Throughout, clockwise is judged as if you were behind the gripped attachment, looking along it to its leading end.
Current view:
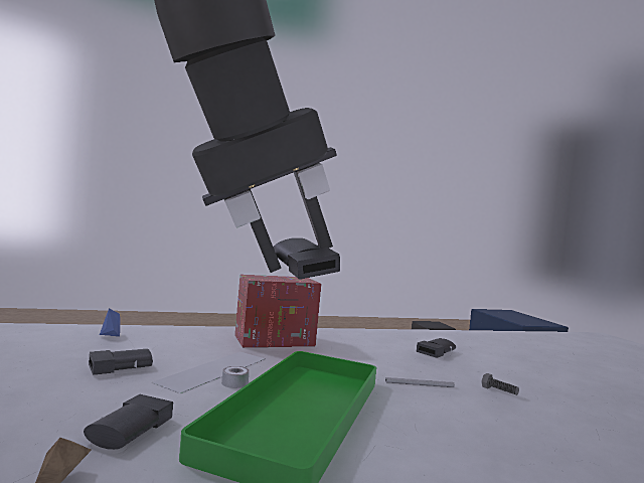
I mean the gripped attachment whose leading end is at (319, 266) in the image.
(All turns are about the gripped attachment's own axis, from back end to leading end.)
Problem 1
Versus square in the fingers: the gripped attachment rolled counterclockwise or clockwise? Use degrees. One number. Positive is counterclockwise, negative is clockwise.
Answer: 17
